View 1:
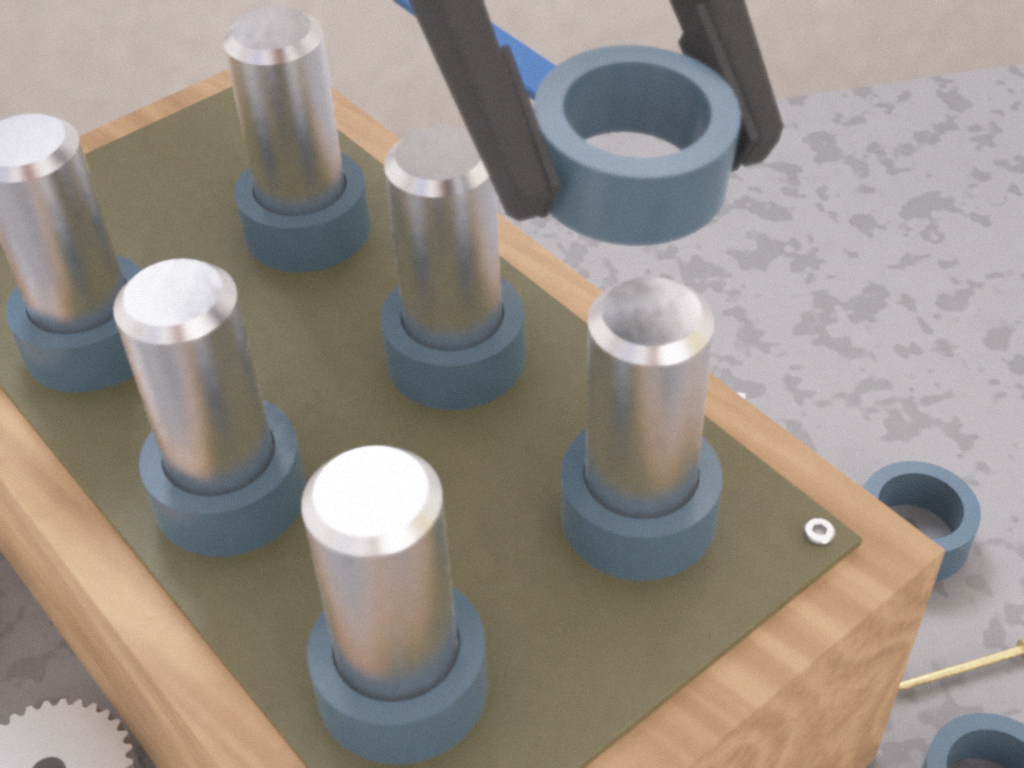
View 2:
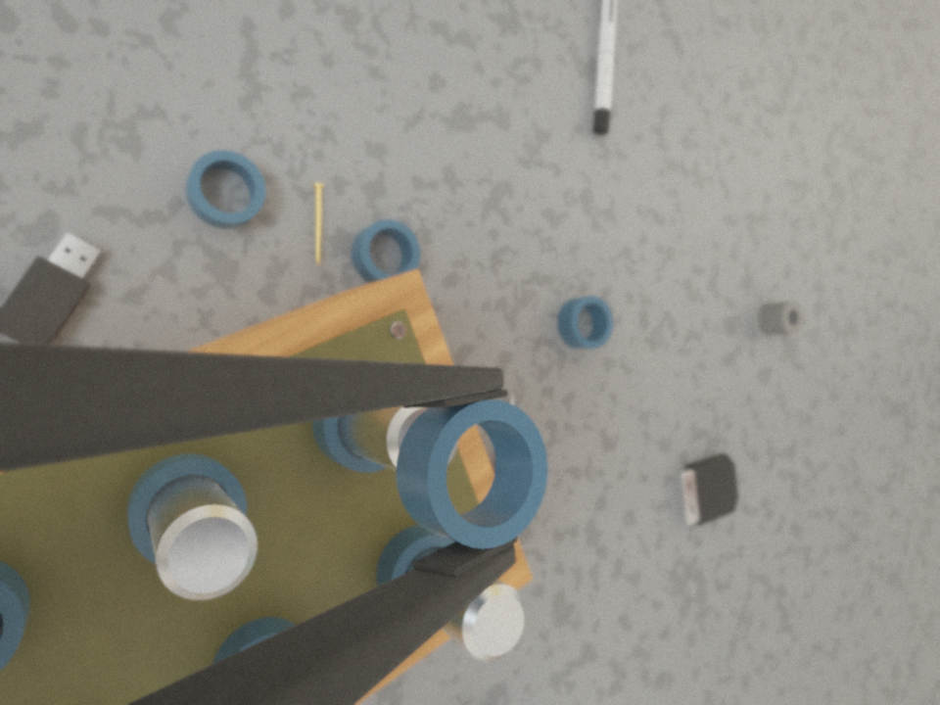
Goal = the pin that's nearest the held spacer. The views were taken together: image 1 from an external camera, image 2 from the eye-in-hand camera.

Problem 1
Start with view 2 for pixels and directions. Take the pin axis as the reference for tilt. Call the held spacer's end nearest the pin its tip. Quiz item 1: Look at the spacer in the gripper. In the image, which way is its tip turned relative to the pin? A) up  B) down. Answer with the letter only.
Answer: B
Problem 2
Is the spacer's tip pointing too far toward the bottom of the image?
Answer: Yes
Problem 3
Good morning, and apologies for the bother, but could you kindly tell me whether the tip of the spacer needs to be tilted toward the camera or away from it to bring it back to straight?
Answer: Away
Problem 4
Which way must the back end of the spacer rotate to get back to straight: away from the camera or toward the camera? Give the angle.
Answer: Toward the camera, 3°
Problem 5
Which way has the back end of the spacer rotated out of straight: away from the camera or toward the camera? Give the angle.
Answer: Away from the camera, 3°
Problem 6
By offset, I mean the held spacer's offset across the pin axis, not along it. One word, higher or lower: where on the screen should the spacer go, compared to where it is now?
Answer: higher
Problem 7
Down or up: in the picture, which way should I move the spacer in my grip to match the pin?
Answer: up
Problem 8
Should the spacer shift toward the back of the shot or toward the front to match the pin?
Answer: Toward the back
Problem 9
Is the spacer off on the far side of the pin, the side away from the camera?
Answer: No
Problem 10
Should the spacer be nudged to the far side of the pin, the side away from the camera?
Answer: Yes
